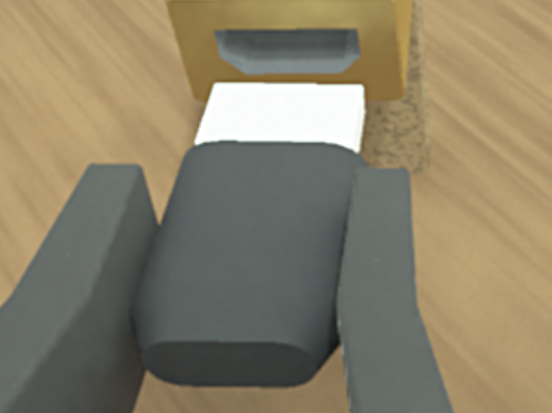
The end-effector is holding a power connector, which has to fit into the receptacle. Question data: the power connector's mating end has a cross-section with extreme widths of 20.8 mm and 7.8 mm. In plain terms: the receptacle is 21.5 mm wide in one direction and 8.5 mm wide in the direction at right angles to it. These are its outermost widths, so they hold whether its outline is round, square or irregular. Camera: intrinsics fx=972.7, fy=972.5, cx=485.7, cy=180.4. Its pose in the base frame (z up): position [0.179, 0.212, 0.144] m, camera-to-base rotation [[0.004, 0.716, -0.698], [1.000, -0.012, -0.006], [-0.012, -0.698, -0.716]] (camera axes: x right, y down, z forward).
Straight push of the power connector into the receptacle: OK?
No. Tilt the power connector's back end 3° farther from the camera, pivoting on its leading end. Move the power connector 2.0 mm left and 0.6 mm closer to the camera. Then guide it straight in.
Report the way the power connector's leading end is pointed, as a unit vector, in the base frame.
[-1.00, 0.00, -0.06]
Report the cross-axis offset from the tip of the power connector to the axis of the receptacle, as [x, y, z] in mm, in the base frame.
[0.0, -1.7, 1.2]
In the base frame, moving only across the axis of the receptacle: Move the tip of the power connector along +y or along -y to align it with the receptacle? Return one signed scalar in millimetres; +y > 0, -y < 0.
-1.7
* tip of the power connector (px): x=292, y=105
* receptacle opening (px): x=289, y=51
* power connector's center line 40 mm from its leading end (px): x=240, y=320
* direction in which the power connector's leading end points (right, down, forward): [0.00, -0.68, 0.74]
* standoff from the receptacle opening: 11.0 mm
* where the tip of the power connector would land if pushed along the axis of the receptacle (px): x=302, y=57
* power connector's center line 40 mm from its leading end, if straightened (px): x=246, y=332
